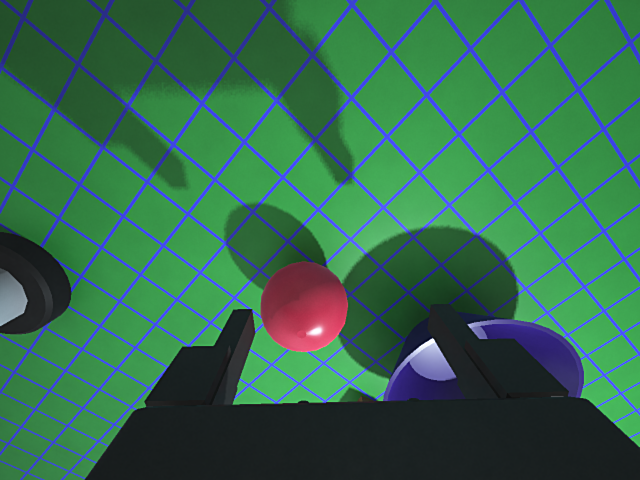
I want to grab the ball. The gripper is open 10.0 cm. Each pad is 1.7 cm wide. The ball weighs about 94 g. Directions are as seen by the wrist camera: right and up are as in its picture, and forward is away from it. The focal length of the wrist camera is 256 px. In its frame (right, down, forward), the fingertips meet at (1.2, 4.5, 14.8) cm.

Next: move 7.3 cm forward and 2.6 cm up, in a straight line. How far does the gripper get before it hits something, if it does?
About 3.1 cm

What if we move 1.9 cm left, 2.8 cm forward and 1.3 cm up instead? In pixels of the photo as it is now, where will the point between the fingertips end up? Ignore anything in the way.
(309, 285)

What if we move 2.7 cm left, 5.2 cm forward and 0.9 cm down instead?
(300, 309)

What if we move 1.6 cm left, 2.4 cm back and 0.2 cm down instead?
(312, 336)
